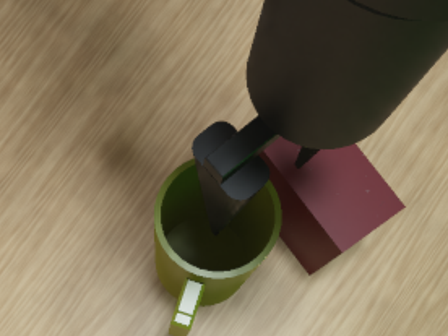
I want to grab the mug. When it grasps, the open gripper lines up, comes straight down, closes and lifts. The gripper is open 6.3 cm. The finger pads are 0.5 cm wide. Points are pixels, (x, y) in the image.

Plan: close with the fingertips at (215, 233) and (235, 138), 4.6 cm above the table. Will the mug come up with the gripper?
Yes.
